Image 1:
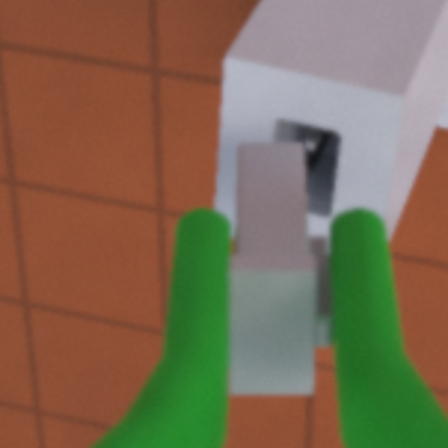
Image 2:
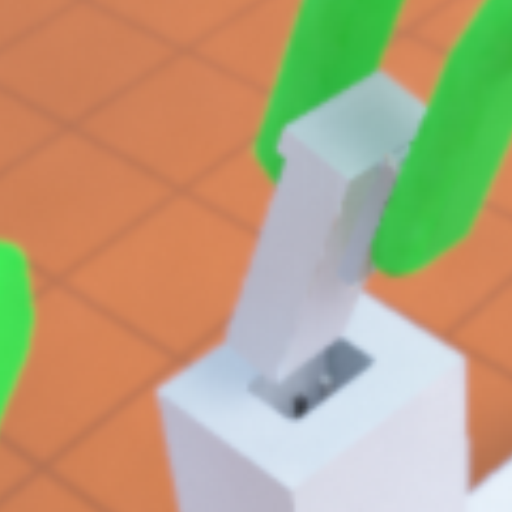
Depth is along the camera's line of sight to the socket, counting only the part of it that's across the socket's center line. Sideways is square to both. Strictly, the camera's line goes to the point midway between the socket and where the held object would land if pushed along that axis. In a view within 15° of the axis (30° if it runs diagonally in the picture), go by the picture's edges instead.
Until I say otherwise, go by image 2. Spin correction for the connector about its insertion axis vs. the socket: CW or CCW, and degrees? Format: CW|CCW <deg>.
CW 6
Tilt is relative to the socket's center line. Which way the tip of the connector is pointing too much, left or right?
It points too much to the left.
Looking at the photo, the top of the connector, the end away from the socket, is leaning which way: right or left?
right
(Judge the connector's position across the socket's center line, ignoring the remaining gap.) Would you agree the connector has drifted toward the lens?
No
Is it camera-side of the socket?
No.
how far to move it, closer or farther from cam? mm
closer, 1.1 mm
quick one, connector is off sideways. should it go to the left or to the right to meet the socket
to the right
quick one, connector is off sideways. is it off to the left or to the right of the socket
to the left
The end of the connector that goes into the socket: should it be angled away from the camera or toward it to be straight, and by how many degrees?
Toward the camera, 7°
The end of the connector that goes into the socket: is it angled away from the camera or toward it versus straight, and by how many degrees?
Away from the camera, 7°
